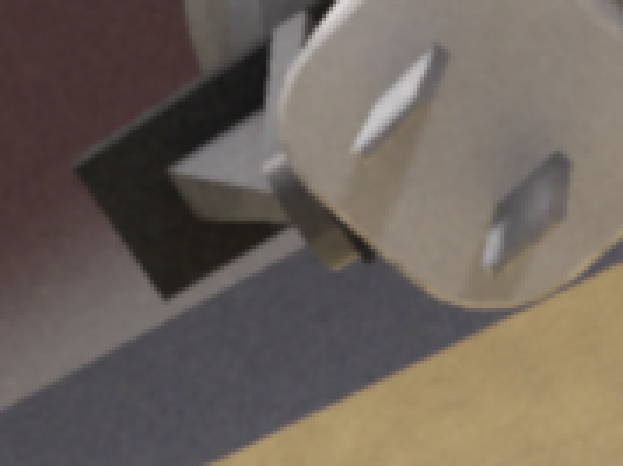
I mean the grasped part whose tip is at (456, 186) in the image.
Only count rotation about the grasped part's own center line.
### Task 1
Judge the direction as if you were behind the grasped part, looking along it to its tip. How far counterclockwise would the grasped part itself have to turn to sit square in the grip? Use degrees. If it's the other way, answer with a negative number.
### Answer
14
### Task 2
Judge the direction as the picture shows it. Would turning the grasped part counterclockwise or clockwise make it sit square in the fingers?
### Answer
Clockwise
